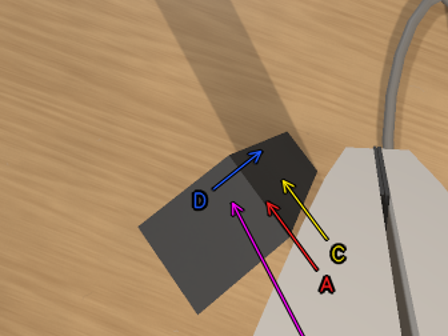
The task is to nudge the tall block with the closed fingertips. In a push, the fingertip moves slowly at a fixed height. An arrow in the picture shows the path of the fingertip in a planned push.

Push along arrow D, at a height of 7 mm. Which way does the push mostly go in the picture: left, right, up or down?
right

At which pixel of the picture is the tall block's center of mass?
[259, 189]

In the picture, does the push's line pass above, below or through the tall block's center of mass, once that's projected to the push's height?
Above it

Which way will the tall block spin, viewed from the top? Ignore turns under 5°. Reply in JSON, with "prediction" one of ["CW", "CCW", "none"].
{"prediction": "CW"}
